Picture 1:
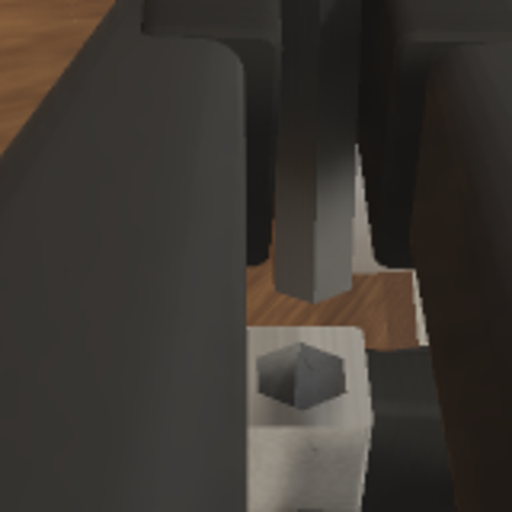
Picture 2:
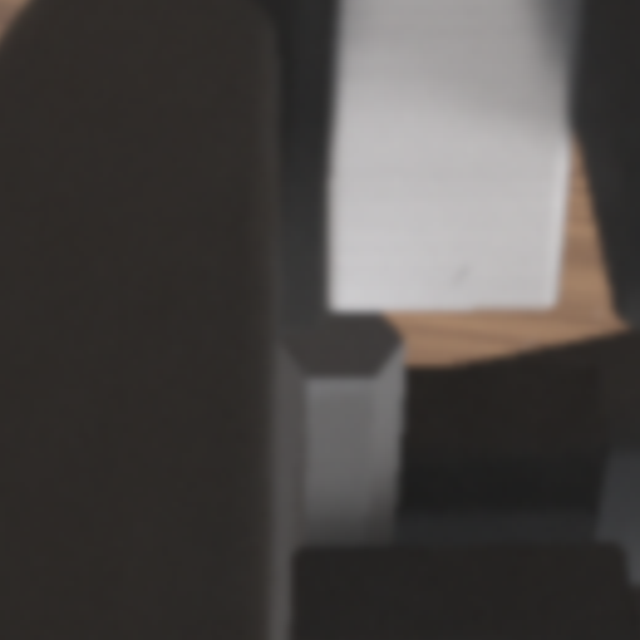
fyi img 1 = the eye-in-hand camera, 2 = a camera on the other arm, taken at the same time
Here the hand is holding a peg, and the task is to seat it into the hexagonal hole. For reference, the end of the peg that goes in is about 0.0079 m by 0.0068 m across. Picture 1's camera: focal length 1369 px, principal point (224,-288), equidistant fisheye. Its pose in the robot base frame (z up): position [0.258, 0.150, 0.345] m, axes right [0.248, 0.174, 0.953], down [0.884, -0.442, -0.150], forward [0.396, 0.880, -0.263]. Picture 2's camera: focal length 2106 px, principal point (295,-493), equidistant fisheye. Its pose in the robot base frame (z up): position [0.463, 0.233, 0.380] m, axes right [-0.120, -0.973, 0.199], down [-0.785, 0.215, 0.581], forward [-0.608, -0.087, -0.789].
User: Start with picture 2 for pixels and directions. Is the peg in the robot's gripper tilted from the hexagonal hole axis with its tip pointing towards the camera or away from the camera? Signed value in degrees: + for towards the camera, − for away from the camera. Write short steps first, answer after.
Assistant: Tip at (341,338)
10 mm back along its center line: (337,443)
If it were straight, that would be at (338,448)
The difference has a component of 5.1 px away from the camera
At about 11.24 px/mm, that's 5.1 / 11.24 = 0.5 mm
Its rear end leans asin(0.5 / 10) = 3° that way, so its tip points towards the camera
So: +3
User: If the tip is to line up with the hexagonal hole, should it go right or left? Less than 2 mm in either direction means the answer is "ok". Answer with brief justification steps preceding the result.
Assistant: Tip at (341,338), hexagonal hole at (436,240)
Gap along the axis ≈ 7.4 mm
Pushed straight in, it lands at (342,249)
Its miss has a component of 93.4 px left
Scale that way ≈ 17.1 px/mm
Offset = 93.4 / 17.1 = 5.5 mm
So: Right
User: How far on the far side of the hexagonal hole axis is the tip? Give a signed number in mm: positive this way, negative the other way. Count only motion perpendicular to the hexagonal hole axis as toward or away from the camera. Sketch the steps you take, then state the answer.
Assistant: Picture 2: tip at (341,338), hexagonal hole at (436,240)
Picture 1: tip at (312,276), hexagonal hole at (301,375)
Let g be the gap along the axis, d the offset away from picture 2's camera, and s the offset to the right in picture 2
s ≈ -5.5 mm
In picture 2 it looks 6.4 mm out along the axis: 0.75 g - 0.66 d - 0.02 s = 6.4
In picture 1 it looks 0.2 mm across the axis (right is positive): -0.99 d + 0.15 s = 0.2
Solving: g = 7.5 mm, d = -1.0 mm
So: -1.0
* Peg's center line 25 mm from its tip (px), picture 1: (316,42)
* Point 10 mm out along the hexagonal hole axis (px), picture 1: (308,294)
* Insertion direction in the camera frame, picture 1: [-0.03, 0.96, 0.29]
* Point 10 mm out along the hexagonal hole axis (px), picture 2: (430,358)
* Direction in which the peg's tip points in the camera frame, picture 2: [0.01, -0.91, -0.41]
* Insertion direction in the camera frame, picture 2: [0.00, -0.93, -0.37]
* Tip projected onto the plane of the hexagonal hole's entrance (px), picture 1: (307,334)
